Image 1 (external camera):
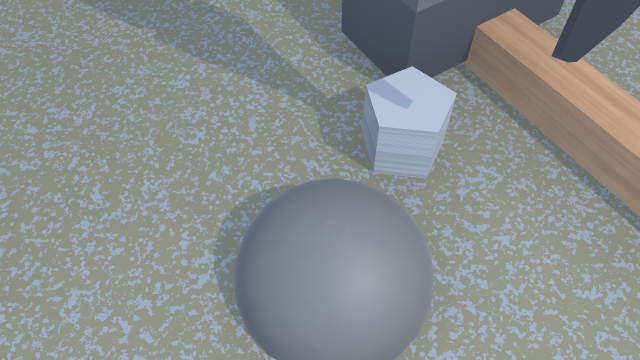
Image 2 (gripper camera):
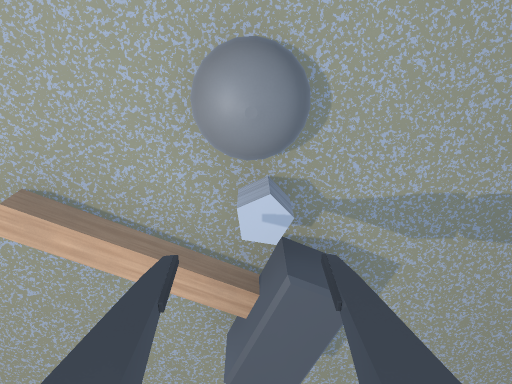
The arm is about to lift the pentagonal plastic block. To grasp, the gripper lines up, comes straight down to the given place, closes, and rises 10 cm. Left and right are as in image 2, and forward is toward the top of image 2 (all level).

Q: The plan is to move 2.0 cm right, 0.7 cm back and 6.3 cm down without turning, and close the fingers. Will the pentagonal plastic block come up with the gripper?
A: Yes.
